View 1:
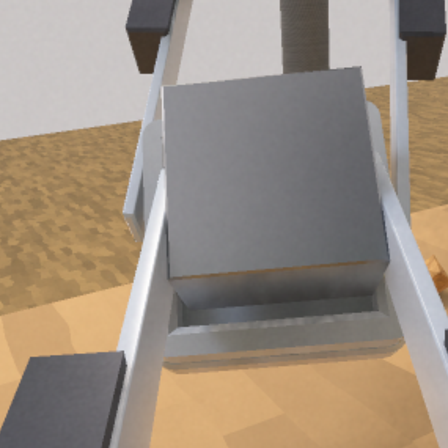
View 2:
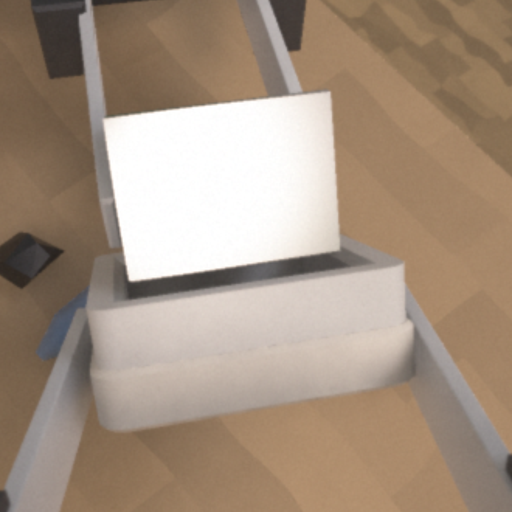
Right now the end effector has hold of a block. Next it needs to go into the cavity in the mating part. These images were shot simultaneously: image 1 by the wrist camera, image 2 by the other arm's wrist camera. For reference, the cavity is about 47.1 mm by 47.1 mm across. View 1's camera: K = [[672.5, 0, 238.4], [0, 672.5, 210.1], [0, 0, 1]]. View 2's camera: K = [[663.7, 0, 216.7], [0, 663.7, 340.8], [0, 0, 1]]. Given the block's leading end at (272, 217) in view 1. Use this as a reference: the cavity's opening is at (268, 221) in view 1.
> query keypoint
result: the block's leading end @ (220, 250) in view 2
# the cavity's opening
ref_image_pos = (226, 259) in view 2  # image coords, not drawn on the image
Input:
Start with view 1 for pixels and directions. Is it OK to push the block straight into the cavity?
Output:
Yes. It's lined up and straight, so guide it straight in.
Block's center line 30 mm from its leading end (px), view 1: (269, 168)
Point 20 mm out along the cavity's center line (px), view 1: (265, 192)
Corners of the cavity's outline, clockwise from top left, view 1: (169, 142), (353, 125), (379, 309), (176, 326)
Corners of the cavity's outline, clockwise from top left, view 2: (121, 256), (300, 231), (363, 263), (123, 298)
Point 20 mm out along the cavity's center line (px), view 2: (215, 168)
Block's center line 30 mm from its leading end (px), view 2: (204, 110)
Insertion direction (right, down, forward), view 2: [0.12, 0.94, 0.31]
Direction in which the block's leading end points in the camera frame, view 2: [0.12, 0.94, 0.31]
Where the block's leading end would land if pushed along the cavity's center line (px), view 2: (221, 260)
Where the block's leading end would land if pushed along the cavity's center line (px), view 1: (273, 220)
